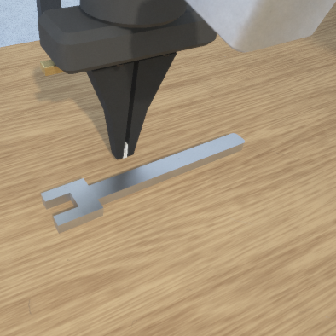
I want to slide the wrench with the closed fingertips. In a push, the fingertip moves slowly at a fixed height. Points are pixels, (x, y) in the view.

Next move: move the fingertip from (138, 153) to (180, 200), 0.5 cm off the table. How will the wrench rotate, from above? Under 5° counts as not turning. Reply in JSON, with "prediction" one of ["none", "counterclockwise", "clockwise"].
{"prediction": "clockwise"}
